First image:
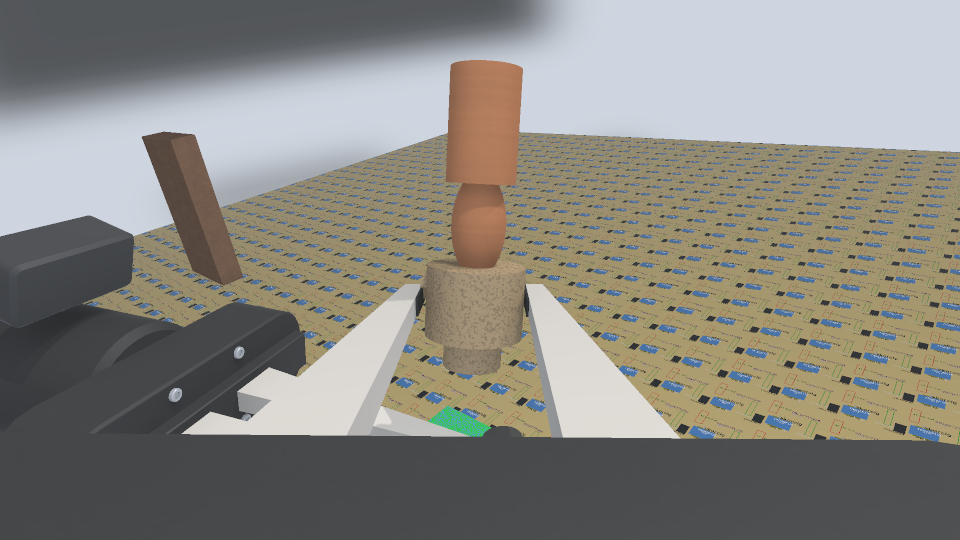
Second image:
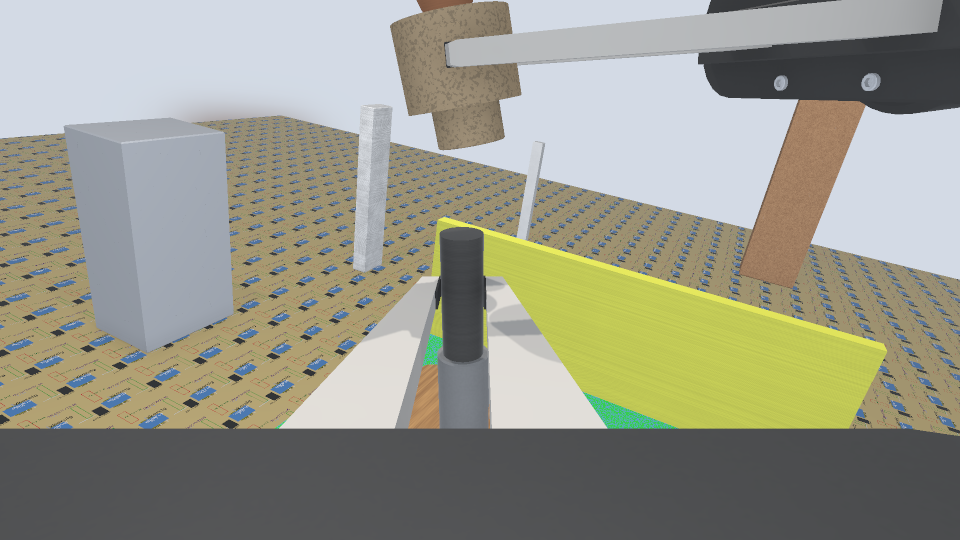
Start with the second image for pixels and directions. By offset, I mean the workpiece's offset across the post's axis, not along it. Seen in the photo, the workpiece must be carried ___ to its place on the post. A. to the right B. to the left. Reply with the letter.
B
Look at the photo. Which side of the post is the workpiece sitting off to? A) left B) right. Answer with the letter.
B
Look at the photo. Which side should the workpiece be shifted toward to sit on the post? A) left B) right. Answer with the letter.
A
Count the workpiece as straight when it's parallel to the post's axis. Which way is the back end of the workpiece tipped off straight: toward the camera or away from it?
The back end is tipped away from the camera.
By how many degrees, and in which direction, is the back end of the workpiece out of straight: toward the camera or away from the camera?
4°, away from the camera
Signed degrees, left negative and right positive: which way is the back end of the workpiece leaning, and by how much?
-10°
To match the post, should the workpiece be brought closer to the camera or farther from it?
Farther
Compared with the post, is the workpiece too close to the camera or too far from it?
Too close
